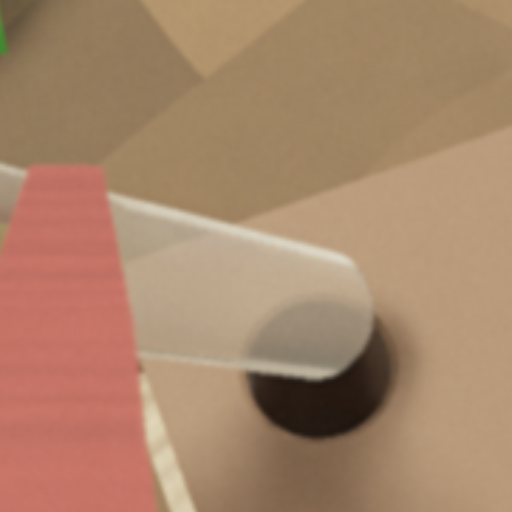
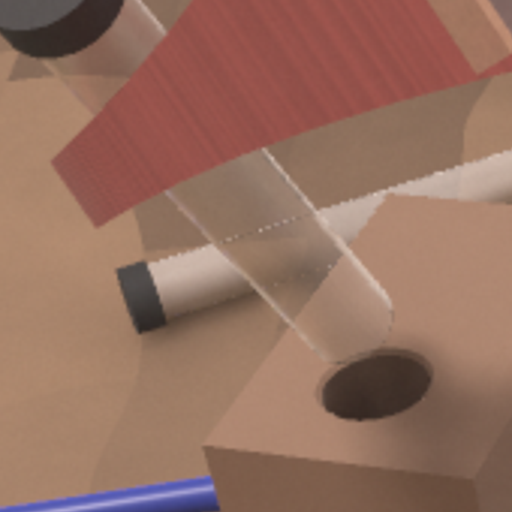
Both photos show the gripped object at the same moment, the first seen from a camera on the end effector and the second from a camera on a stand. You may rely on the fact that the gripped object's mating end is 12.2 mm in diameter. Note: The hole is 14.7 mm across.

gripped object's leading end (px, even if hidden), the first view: x=322, y=314
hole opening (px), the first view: x=318, y=367
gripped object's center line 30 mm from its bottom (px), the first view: x=140, y=279
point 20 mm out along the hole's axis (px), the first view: x=312, y=300
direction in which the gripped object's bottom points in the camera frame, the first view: [0.45, 0.09, 0.89]
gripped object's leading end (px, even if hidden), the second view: x=352, y=324
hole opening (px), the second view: x=374, y=383
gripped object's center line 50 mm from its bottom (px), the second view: x=200, y=153
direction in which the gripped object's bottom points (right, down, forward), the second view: [0.21, 0.40, 0.89]
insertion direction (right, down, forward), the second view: [0.09, 0.81, 0.58]
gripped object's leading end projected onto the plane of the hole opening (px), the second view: x=364, y=375
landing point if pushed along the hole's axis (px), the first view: x=324, y=342
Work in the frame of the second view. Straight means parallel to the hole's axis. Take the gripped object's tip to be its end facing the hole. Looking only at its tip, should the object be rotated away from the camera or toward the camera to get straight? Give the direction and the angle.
Toward the camera, 27°
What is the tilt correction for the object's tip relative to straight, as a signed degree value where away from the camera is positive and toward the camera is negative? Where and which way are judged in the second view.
-27°
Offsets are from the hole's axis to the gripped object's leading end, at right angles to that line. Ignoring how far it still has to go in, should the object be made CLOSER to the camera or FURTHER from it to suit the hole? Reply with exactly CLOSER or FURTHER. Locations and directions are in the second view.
CLOSER
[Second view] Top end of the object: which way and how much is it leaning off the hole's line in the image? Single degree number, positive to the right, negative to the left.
-15°
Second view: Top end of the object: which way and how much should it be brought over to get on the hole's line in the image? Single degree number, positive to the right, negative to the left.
15°
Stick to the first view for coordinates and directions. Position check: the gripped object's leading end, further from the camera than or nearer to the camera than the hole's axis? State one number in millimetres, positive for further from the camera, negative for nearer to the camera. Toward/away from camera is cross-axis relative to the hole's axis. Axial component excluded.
3
